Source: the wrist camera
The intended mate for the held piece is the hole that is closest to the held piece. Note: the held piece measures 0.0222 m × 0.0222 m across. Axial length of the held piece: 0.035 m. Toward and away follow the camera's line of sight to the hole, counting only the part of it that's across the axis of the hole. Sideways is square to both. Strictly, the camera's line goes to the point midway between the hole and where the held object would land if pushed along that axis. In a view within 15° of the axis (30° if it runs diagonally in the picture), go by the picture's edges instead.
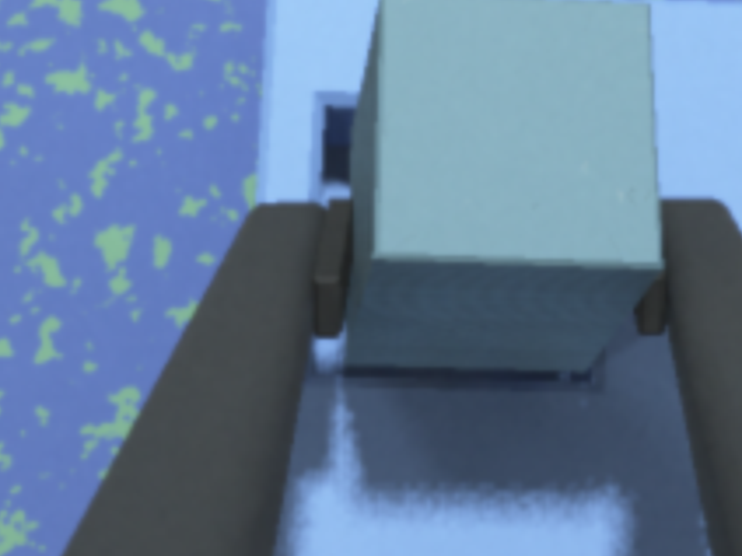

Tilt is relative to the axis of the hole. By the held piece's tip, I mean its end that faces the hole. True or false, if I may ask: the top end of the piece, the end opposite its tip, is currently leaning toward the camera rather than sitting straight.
False
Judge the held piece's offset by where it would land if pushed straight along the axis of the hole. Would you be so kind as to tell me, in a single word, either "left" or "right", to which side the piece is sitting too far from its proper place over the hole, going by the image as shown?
right
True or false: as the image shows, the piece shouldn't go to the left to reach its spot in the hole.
False
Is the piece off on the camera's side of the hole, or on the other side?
the camera's side
